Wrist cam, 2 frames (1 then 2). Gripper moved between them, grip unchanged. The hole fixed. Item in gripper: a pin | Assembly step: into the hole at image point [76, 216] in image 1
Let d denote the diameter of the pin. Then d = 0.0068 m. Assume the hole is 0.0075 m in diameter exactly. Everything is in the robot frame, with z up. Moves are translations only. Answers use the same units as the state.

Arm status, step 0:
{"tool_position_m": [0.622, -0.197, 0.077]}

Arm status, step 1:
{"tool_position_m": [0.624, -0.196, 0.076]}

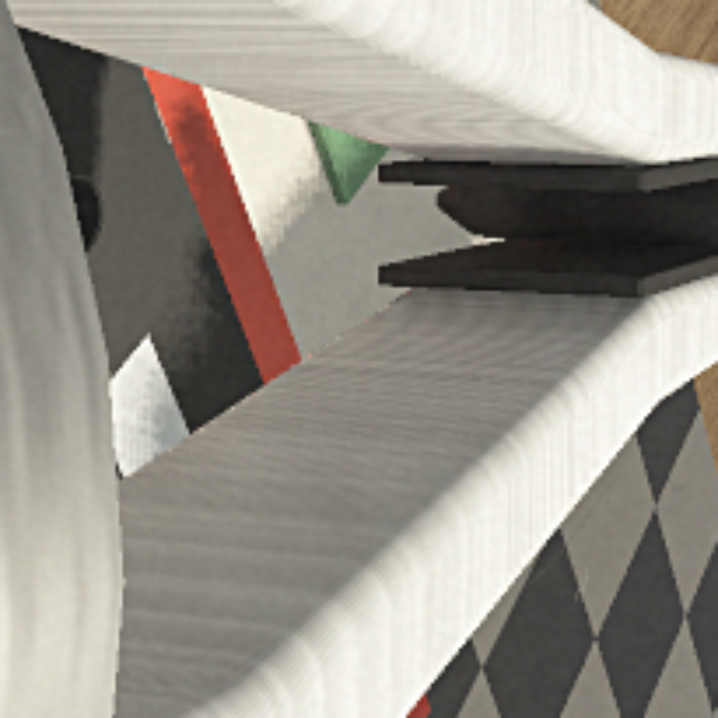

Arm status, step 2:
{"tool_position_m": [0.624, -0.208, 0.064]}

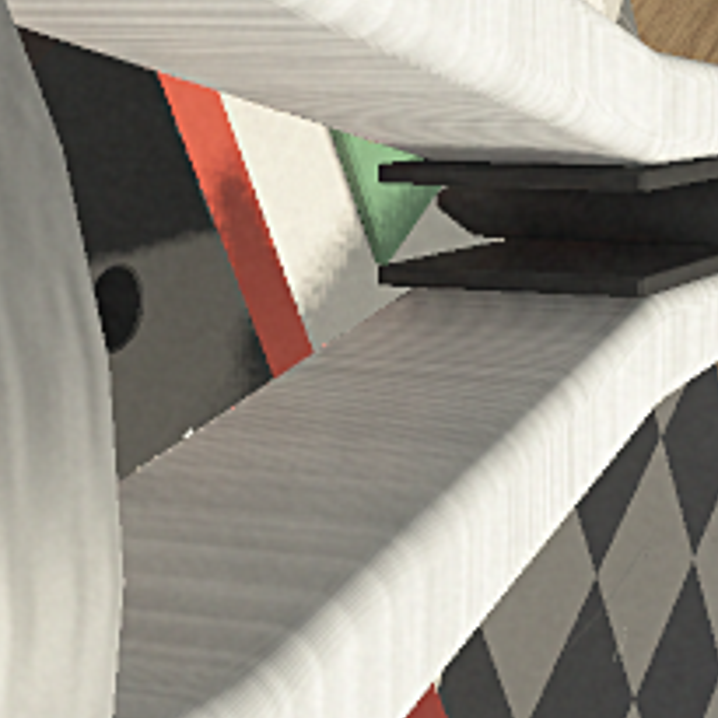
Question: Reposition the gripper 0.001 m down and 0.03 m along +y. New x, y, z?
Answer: [0.624, -0.178, 0.063]
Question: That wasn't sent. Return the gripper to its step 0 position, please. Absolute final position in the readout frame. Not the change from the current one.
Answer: [0.622, -0.197, 0.077]
